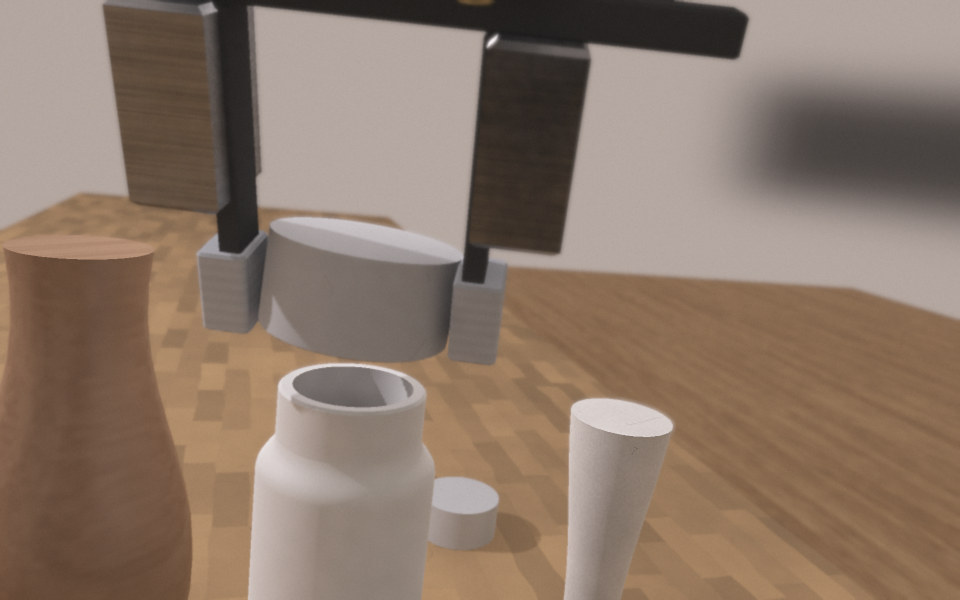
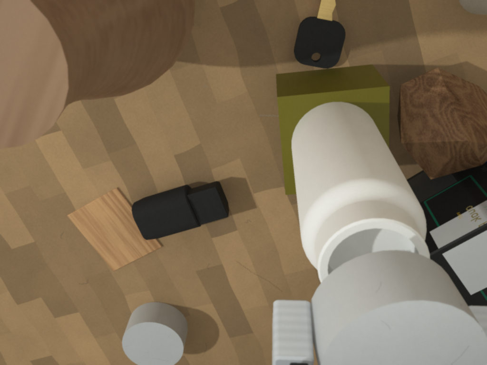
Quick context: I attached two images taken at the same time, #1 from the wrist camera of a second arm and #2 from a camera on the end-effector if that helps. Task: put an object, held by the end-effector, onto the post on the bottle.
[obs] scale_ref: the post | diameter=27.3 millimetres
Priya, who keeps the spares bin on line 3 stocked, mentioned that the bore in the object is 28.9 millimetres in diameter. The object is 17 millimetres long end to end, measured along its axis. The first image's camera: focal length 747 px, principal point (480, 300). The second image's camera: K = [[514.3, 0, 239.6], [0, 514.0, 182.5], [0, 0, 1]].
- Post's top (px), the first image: (353, 385)
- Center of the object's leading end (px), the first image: (354, 329)
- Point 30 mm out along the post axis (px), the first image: (367, 225)
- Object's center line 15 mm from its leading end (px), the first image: (367, 247)
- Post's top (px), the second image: (373, 267)
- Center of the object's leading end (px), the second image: (381, 310)
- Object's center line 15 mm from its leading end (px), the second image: (401, 360)
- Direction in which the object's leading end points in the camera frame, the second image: [-0.03, -0.45, 0.89]
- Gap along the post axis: 12 mm
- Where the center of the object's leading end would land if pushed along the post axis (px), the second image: (372, 279)
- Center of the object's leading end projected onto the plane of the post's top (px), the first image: (349, 391)
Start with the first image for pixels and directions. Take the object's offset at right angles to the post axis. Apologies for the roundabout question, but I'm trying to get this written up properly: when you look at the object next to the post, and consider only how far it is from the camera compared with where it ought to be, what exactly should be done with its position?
Move it farther from the camera
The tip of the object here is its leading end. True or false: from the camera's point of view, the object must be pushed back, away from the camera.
True
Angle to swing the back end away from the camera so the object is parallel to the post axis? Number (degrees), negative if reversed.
2
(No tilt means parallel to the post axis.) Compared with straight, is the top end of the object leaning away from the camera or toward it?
Toward
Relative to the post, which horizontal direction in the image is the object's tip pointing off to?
Left
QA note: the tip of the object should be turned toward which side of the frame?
Right
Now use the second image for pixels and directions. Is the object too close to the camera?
No.
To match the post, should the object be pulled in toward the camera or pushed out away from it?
Pulled in
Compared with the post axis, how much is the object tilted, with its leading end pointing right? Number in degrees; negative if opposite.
-4
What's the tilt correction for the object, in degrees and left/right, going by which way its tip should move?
4° right
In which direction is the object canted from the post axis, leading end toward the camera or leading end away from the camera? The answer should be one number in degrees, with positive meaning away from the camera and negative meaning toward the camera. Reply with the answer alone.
-3
